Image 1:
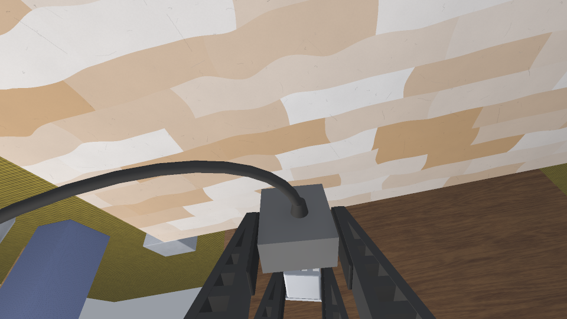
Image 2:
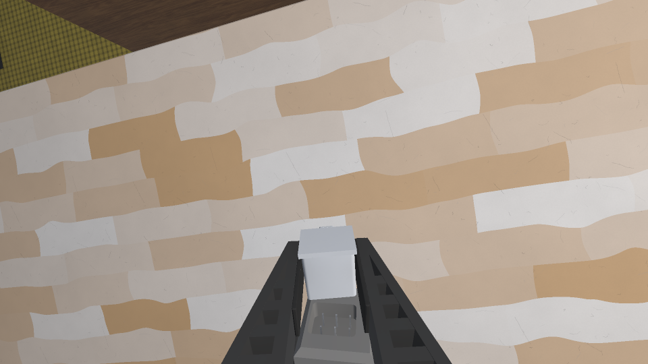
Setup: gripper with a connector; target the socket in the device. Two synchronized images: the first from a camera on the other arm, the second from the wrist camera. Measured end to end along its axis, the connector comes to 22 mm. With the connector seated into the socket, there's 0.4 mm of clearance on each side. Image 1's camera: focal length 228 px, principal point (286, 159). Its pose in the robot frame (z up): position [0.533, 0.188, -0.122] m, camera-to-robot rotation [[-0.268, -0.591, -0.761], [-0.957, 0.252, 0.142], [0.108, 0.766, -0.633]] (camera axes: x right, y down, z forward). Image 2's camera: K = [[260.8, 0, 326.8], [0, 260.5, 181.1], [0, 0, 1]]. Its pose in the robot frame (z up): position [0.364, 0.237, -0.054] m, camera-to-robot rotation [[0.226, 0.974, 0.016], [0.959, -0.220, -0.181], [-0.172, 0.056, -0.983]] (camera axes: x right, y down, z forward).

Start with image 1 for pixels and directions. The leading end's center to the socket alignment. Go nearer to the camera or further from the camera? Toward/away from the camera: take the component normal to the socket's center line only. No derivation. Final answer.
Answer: Nearer
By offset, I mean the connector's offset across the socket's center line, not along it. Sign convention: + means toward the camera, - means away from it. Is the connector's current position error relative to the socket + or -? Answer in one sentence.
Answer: The error is -.
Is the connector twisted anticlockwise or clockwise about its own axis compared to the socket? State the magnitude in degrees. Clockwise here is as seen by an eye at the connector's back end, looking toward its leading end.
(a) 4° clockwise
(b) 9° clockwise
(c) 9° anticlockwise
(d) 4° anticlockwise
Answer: c
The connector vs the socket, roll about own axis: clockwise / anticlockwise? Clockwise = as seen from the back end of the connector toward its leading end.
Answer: Anticlockwise
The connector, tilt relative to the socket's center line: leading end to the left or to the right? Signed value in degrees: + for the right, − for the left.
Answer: -2
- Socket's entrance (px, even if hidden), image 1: (301, 242)
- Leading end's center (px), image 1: (302, 262)
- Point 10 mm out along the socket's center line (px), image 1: (302, 256)
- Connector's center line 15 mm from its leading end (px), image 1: (303, 279)
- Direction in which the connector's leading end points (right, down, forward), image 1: [-0.10, -0.86, -0.49]
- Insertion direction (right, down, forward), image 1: [-0.07, -0.87, -0.49]
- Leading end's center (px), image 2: (331, 284)
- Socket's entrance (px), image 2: (332, 318)
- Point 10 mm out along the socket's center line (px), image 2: (331, 301)
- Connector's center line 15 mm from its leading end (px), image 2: (328, 254)
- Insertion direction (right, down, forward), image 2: [0.06, 0.91, 0.41]
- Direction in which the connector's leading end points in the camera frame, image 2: [0.08, 0.91, 0.40]
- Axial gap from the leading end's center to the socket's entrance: 17.5 mm
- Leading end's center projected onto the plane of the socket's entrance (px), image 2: (333, 314)
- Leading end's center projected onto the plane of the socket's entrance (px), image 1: (300, 239)
